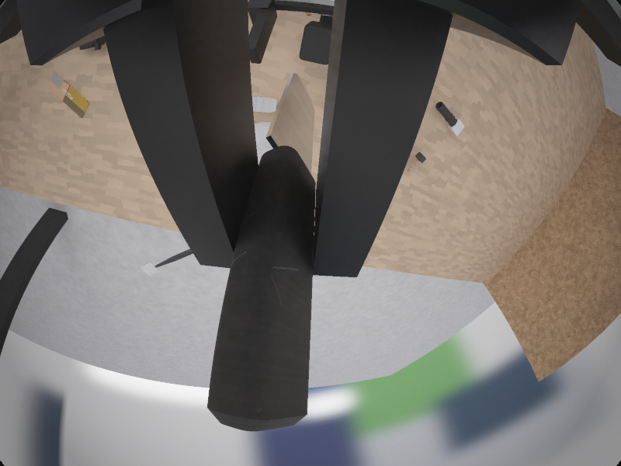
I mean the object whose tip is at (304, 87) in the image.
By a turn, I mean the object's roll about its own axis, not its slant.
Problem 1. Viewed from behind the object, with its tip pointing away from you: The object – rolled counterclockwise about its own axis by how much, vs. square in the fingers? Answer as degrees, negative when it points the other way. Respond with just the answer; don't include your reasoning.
29

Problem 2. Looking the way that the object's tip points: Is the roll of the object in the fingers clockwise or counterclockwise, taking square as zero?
counterclockwise

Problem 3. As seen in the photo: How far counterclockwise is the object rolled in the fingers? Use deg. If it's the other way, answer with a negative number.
29

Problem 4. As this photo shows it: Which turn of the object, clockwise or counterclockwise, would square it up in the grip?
clockwise
